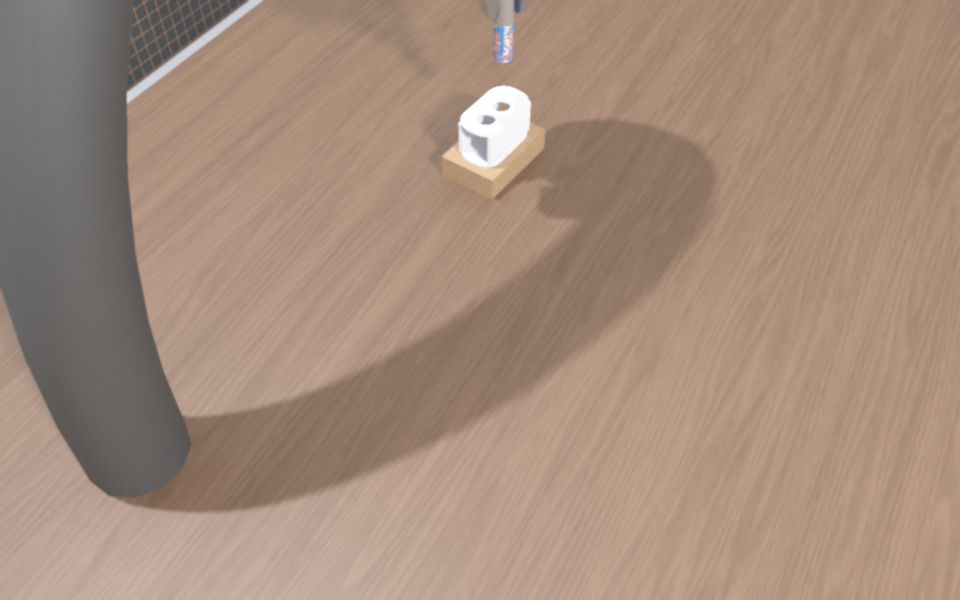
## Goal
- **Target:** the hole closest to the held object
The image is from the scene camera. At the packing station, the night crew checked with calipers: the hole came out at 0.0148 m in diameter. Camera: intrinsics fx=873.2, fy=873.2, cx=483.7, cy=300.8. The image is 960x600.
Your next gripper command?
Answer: It's lined up and straight, so push it straight in.

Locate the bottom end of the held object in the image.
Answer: (502, 57)

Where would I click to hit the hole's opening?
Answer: (500, 105)

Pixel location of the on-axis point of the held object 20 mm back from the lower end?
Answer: (503, 32)

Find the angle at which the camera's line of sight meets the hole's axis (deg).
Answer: 52

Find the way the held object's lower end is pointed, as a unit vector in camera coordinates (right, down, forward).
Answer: [-0.01, 0.64, 0.77]

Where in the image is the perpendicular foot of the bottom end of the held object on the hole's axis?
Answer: (502, 57)

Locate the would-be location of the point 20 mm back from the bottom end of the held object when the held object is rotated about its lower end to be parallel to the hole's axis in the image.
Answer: (503, 32)

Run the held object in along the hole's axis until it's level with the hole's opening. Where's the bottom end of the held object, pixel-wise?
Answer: (501, 105)
